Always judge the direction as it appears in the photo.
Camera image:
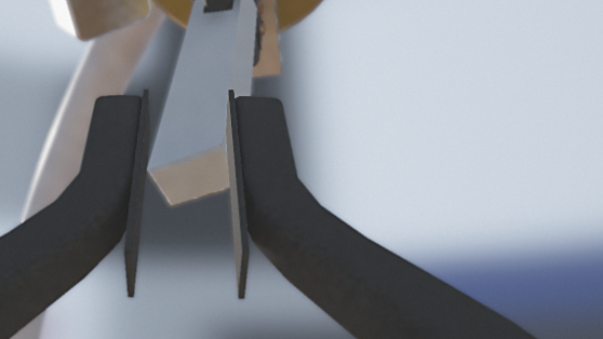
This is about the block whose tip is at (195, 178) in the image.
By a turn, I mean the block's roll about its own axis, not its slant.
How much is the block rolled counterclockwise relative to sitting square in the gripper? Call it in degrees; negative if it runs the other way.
17
